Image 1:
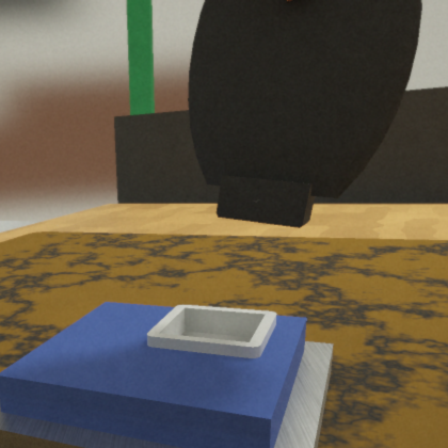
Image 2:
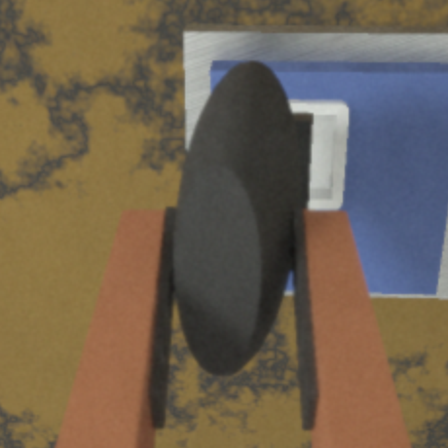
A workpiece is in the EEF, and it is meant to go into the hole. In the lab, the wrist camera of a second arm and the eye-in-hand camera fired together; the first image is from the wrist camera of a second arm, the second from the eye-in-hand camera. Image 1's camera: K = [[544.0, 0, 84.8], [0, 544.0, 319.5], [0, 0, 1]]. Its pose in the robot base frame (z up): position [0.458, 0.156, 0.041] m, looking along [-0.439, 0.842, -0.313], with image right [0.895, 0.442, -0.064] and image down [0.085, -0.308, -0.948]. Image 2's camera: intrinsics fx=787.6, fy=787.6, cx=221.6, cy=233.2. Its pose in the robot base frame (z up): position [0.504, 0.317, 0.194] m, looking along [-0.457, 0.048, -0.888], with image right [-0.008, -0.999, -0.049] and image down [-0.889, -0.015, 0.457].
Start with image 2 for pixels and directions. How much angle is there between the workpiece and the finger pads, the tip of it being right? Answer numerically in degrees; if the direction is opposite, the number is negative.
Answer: 8
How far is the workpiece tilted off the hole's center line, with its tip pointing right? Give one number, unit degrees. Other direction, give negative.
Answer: 5
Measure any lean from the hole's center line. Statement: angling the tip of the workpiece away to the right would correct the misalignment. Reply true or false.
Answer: false
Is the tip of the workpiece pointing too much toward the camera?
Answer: No
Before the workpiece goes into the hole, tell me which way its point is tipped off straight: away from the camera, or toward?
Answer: Away
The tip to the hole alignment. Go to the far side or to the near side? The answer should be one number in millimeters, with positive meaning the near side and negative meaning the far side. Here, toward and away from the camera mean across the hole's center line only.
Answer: -13
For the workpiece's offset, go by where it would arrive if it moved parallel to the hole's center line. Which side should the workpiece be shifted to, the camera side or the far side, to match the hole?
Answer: The far side, 13 mm.
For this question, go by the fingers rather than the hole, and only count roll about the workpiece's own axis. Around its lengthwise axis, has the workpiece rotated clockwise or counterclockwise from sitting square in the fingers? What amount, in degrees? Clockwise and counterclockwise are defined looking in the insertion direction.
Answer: Clockwise, 1°
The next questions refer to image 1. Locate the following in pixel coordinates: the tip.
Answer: (263, 220)
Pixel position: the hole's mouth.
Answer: (213, 323)
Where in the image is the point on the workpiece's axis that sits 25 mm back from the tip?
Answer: (281, 126)
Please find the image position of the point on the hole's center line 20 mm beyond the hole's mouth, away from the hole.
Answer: (214, 257)
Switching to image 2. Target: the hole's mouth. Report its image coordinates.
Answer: (288, 157)
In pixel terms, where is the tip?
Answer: (265, 155)
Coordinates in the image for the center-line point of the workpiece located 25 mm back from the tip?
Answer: (253, 184)
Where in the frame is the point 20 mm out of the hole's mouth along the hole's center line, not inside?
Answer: (290, 186)
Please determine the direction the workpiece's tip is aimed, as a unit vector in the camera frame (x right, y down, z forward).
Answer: [0.15, -0.34, 0.93]
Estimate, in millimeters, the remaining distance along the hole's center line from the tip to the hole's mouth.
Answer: 29 mm
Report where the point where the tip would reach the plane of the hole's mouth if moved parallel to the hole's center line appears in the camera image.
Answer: (265, 116)
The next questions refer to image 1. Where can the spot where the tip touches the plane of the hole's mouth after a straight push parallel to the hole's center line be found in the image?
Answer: (260, 319)
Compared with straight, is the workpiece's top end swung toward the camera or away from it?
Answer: The top end is swung away from the camera.
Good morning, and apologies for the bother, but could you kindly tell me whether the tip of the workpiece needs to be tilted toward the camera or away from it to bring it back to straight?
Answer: Away
